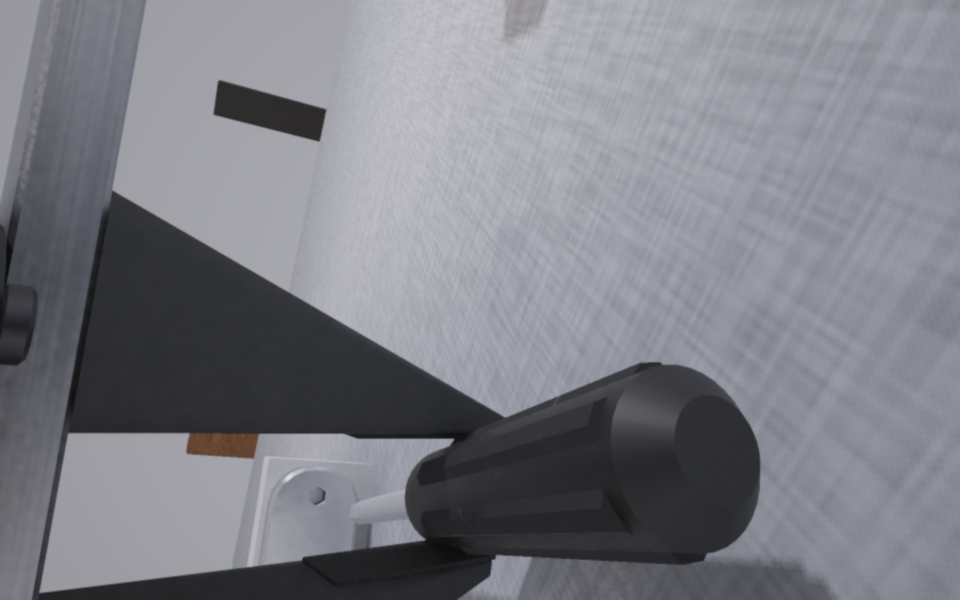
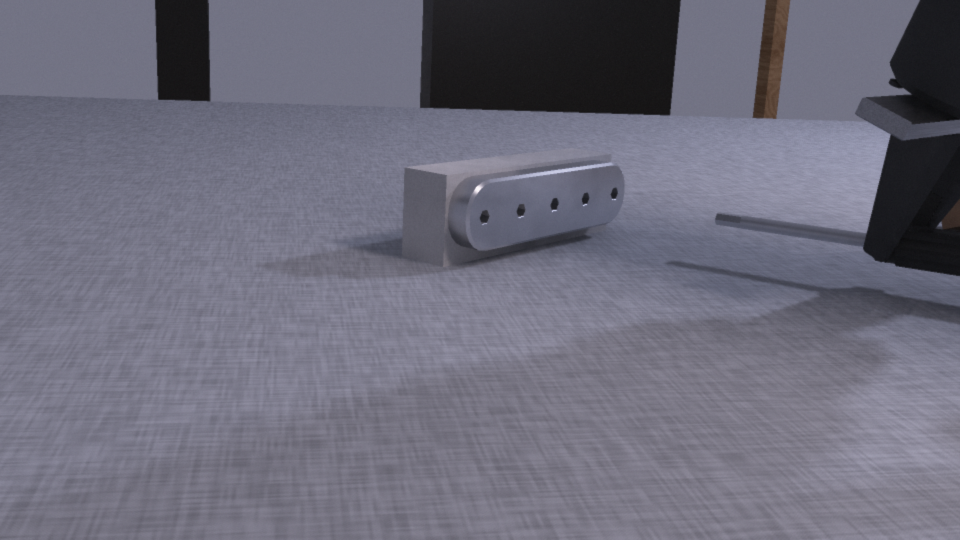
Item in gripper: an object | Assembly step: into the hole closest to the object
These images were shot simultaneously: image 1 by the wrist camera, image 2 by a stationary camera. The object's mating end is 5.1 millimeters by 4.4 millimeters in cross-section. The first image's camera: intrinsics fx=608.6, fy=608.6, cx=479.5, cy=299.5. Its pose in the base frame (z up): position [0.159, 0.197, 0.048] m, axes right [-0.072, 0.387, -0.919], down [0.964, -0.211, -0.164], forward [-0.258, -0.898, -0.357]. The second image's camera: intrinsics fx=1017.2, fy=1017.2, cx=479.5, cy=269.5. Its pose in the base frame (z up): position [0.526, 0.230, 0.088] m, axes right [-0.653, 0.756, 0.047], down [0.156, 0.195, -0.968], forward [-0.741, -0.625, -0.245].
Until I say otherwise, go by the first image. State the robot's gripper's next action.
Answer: Swing the object's tail end 7.6° down in the image, pivoting on its tip. Shift the object 2.6 mm left. Then guide it straight in.

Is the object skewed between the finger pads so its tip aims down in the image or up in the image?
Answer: down
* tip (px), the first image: (359, 512)
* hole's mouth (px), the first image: (317, 496)
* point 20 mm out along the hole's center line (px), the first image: (328, 502)
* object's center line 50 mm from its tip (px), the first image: (427, 500)
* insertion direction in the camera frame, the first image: [-0.39, 0.21, 0.90]
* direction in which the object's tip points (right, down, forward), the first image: [-0.39, 0.34, 0.86]
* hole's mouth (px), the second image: (614, 193)
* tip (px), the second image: (716, 218)
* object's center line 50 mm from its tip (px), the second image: (850, 237)
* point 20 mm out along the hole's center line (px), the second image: (656, 201)
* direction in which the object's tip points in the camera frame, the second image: [-0.84, -0.17, 0.52]
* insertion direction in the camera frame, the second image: [-0.76, -0.20, 0.62]
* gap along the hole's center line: 47.2 mm
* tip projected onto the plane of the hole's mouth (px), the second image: (614, 199)
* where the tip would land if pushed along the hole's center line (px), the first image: (326, 496)
